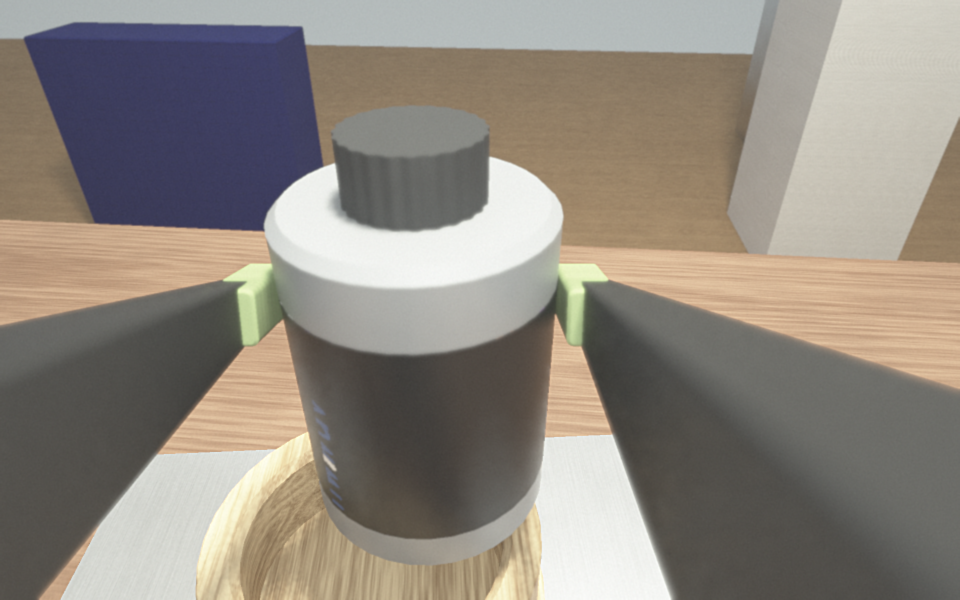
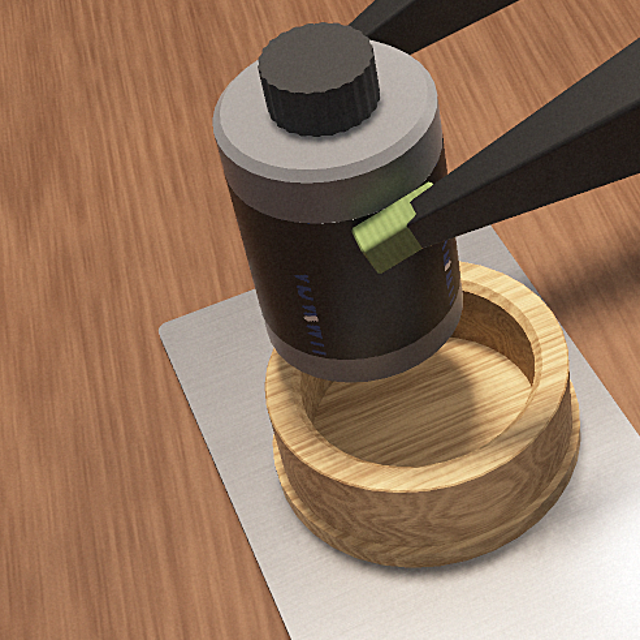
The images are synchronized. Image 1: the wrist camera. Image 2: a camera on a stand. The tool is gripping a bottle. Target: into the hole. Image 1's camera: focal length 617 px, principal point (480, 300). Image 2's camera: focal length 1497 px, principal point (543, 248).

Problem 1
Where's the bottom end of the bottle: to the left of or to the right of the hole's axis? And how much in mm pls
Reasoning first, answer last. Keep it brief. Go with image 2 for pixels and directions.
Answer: Leading end at (365, 311), hole at (416, 366)
Gap along the axis ≈ 11.0 mm
Pushed straight in, it lands at (371, 340)
Its miss has a component of 40.3 px left
Scale that way ≈ 3.91 px/mm
Offset = 40.3 / 3.91 = 10.3 mm
=> 10.3 mm left

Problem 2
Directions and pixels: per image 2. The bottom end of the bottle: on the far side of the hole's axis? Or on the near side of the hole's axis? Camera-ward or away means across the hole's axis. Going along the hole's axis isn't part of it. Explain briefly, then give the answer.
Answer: Image 2: leading end at (365, 311), hole at (416, 366)
Image 1: leading end at (432, 471), hole at (374, 530)
Let g be the gap along the axis, d the offset away from image 2's camera, and s the offset to the right in image 2
s ≈ -10.3 mm
In image 2 it looks 15.9 mm out along the axis: 0.66 g + 0.75 d + 0.02 s = 15.9
In image 1 it looks 9.6 mm out along the axis: 0.6 g - 0.36 d - 0.71 s = 9.6
Solving: g = 10.9 mm, d = 11.9 mm
=> far side

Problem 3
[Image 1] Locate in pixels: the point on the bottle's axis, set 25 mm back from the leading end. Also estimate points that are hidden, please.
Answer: (427, 391)

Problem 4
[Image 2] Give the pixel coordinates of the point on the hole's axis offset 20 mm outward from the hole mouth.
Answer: (407, 313)

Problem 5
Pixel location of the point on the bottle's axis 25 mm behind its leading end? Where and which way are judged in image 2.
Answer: (351, 241)

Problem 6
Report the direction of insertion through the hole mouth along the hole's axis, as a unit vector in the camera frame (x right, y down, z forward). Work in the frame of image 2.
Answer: [0.05, 0.71, 0.70]

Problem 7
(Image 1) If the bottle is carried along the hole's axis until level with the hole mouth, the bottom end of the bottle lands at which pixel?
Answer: (434, 502)
